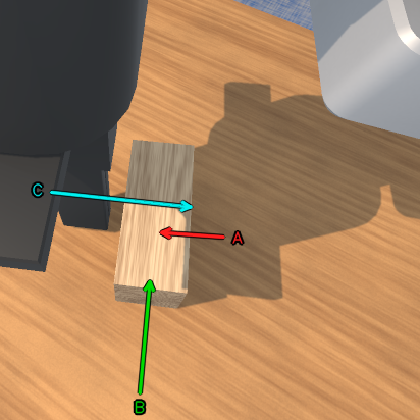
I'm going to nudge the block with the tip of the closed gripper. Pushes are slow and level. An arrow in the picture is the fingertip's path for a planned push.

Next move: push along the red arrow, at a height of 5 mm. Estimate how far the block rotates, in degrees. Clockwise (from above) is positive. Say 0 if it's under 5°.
0
